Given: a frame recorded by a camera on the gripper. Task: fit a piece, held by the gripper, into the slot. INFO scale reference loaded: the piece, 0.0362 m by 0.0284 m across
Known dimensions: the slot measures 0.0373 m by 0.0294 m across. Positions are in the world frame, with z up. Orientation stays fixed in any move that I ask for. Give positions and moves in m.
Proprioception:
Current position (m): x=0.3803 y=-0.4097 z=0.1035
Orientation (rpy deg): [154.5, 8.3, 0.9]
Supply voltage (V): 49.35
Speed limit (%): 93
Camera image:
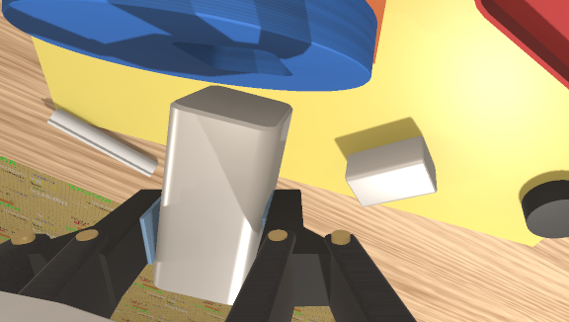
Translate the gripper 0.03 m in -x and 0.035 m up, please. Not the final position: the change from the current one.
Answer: x=-0.0300 y=0.0000 z=0.0350
